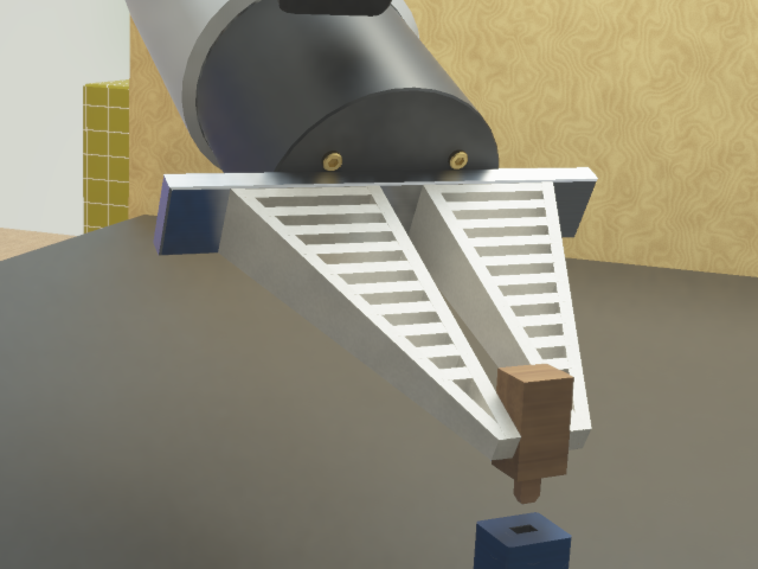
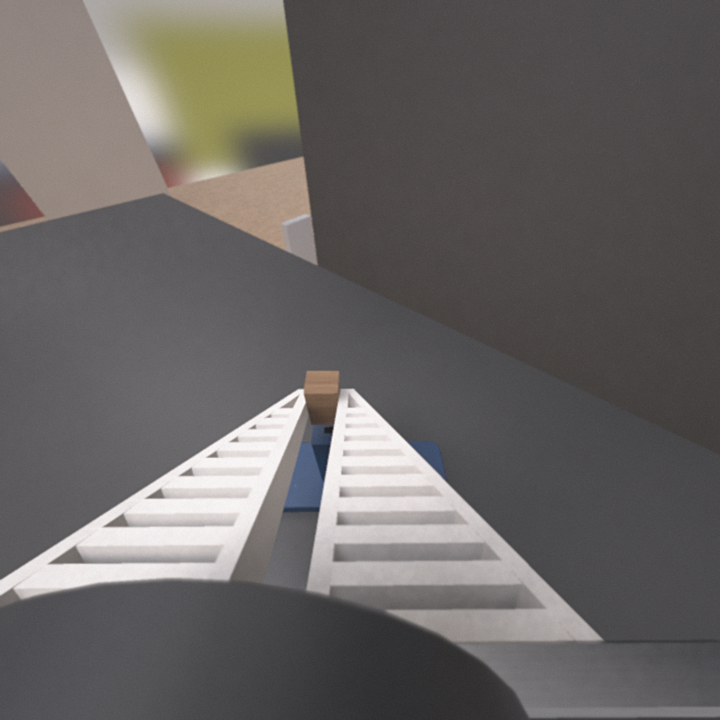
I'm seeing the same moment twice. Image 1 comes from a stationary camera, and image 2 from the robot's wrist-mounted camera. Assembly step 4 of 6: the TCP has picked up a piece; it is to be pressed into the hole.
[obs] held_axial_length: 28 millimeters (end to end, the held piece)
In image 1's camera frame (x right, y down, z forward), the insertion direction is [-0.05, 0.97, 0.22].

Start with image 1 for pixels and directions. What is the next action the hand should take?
It's lined up and straight, so guide it straight in.
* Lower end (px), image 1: (526, 501)
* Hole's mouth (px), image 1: (523, 529)
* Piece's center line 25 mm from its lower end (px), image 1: (534, 385)
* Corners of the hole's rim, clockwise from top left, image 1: (509, 527), (529, 524), (537, 530), (517, 533)
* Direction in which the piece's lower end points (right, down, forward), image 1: [-0.04, 0.97, 0.22]
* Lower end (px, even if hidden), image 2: (328, 422)
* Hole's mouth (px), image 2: (329, 430)
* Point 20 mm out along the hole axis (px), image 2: (325, 404)
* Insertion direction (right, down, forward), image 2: [0.01, 0.69, 0.73]
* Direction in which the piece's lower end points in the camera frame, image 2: [0.01, 0.69, 0.73]
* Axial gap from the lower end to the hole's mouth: 6 mm
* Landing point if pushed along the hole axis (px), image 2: (329, 430)
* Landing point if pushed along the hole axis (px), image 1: (523, 529)
